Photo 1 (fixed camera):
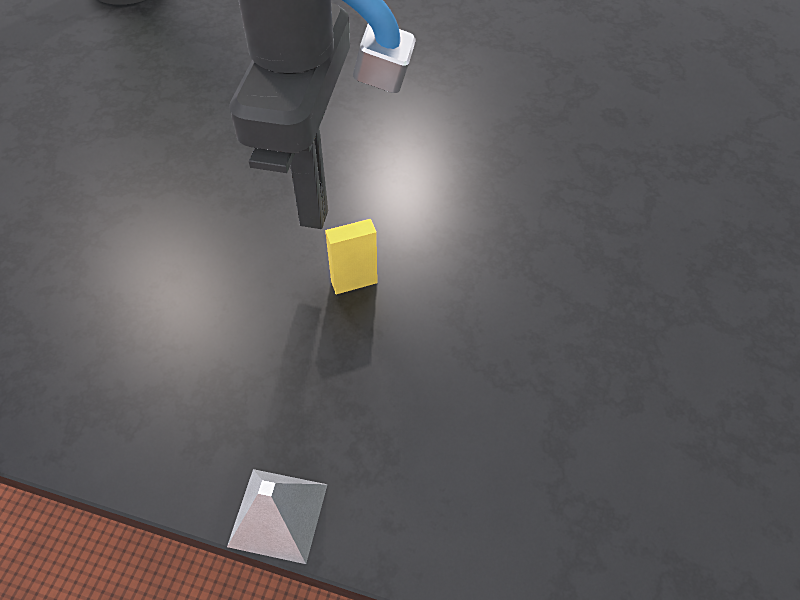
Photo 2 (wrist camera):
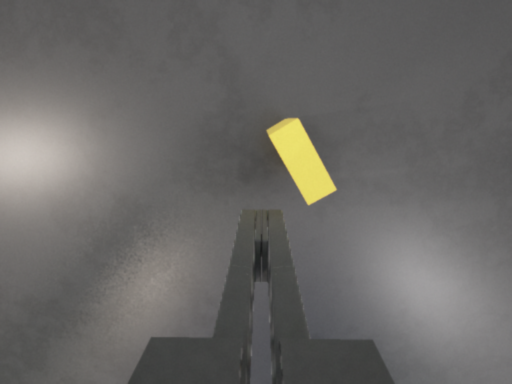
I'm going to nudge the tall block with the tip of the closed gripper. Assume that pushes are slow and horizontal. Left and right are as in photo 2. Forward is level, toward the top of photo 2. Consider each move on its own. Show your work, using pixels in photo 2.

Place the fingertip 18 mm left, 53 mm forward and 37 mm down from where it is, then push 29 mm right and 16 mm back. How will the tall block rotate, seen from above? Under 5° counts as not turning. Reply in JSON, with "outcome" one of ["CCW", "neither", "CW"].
Center of mass: [295, 154]
Path: [230, 116] to [279, 143]
The line of the push goes through the center of mass.
The fingertip meets that side 36° from head-on, so it slides along it, and the force ends up left of the center of mass.
That turns it clockwise.
Answer: {"outcome": "CW"}

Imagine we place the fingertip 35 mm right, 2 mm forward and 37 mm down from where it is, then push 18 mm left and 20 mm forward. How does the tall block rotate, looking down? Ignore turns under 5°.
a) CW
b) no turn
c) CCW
Center of mass: [295, 154]
Path: [318, 202] to [289, 170]
Looking along the push, its line passes 9 mm left of the center of mass.
Pushing on the left turns it clockwise.
Answer: a

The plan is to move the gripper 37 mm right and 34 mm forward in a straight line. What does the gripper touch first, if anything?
Path of the gripper's tip: [261, 226] to [341, 158]
Height above the table: 50 mm to 50 mm
After 13 mm, a finger hits the tall block at [302, 193].
Answer: The tall block

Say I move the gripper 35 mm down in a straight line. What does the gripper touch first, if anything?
Path of the gripper's tip: [261, 226] to [261, 205]
Height above the table: 50 mm to 15 mm
Nothing is in the way.
Answer: Nothing
